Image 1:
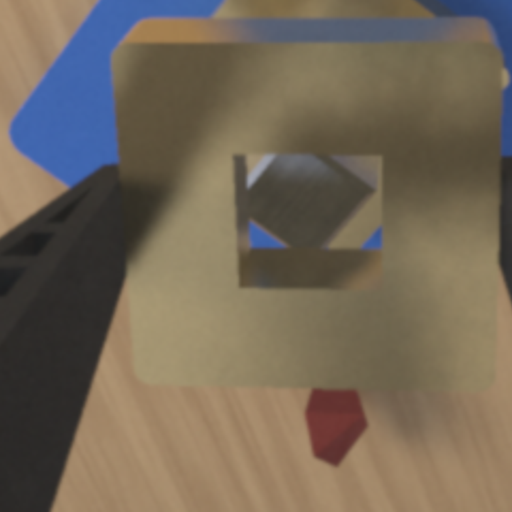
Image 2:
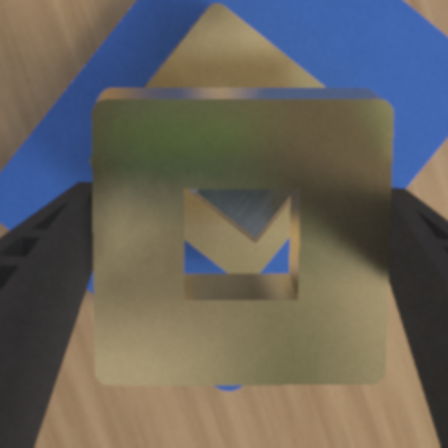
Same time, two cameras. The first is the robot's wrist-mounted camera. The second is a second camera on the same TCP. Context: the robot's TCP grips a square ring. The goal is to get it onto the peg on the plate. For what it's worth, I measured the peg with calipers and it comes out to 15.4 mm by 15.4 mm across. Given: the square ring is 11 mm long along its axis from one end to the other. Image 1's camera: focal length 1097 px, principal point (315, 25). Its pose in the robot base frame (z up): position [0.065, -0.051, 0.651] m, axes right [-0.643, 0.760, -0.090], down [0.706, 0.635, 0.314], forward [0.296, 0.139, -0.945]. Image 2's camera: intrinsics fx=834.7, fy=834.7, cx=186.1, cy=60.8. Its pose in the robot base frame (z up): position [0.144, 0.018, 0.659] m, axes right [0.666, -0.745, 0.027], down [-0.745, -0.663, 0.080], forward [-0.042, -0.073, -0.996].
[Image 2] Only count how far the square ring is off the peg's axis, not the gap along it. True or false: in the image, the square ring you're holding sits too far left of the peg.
True
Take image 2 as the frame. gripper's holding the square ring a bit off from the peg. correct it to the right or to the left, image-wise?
to the right
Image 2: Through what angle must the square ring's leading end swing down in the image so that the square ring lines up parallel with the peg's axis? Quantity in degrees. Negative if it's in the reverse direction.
3
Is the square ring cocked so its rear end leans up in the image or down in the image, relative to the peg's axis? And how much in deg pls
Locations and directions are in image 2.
down, 3°
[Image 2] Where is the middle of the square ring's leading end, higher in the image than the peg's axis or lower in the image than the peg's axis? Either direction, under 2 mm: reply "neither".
lower
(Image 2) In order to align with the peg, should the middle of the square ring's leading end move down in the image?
no
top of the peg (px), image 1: (299, 200)
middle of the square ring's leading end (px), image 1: (315, 186)
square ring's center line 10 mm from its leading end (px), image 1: (309, 218)
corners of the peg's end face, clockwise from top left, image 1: (290, 138), (367, 194), (309, 260), (233, 205)
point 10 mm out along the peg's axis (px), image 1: (291, 235)
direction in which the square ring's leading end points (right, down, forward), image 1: [0.07, -0.27, 0.96]
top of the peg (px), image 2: (250, 185)
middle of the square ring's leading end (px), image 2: (236, 222)
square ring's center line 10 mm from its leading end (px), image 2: (241, 242)
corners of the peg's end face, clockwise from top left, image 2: (244, 133), (303, 179), (255, 238), (196, 192)
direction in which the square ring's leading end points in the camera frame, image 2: [-0.01, -0.13, 0.99]
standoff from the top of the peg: 5.6 mm
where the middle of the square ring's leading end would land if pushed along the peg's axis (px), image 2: (234, 214)
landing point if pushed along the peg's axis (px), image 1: (318, 168)
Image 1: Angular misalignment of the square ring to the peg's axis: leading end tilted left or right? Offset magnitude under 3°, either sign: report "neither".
neither
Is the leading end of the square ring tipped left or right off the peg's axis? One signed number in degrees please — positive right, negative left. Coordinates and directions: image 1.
-1
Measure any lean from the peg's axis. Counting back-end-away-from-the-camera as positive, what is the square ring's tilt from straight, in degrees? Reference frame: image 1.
-3 degrees
